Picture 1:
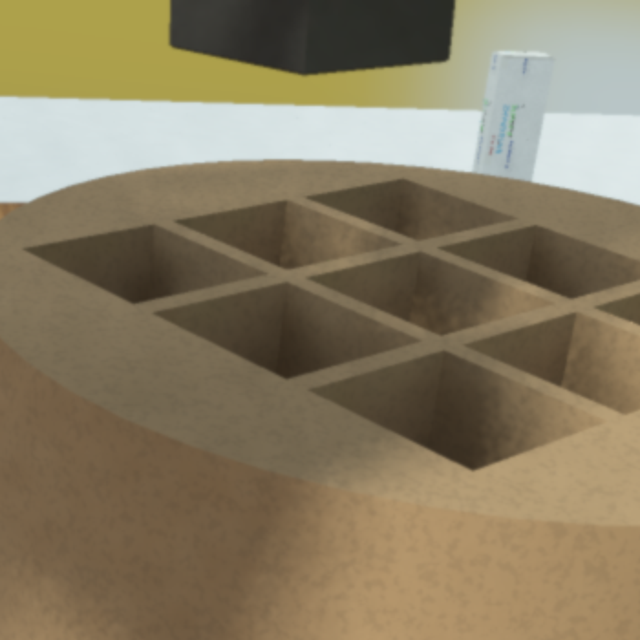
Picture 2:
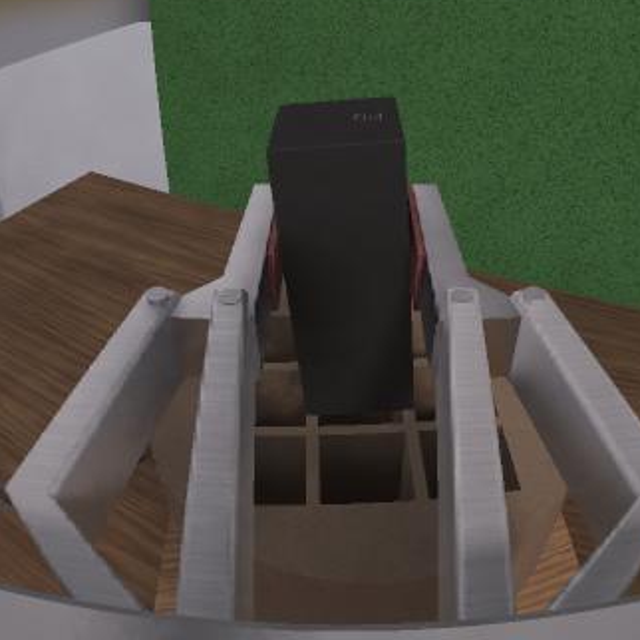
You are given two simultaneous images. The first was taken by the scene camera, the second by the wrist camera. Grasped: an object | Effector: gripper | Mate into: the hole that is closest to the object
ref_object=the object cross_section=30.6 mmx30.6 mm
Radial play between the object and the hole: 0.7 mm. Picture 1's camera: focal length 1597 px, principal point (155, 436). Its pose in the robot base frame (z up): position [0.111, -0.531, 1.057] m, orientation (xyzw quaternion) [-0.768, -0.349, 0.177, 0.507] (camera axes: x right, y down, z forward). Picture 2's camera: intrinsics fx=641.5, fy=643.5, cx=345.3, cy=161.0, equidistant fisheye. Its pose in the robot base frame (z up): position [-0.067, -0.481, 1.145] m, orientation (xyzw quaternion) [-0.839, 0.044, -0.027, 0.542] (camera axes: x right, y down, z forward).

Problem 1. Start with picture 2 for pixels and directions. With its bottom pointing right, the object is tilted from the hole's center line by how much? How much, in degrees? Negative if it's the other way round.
4
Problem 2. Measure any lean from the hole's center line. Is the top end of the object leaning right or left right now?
Left
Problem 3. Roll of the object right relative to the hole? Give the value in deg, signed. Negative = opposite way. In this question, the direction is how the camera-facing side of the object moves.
-2
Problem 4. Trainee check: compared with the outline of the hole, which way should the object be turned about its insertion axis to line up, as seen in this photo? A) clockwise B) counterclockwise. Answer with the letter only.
B
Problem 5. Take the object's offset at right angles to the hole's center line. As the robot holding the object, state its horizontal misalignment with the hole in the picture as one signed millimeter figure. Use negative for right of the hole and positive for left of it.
+2.4 mm
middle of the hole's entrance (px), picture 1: (286, 326)
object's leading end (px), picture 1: (307, 55)
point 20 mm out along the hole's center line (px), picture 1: (301, 210)
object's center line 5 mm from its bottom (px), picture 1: (310, 21)
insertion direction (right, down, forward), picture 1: [-0.08, 0.90, 0.42]
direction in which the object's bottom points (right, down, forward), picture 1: [-0.04, 0.93, 0.37]
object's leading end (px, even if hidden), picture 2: (359, 378)
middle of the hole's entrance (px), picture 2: (364, 467)
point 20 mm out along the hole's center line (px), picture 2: (365, 429)
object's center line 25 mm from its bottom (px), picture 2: (353, 314)
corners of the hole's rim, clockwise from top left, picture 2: (318, 435), (405, 431), (415, 500), (319, 504)
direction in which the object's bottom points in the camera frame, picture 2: [0.08, 0.91, 0.41]
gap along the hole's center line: 44.3 mm
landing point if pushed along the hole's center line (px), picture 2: (358, 467)
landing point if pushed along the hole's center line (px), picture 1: (275, 322)
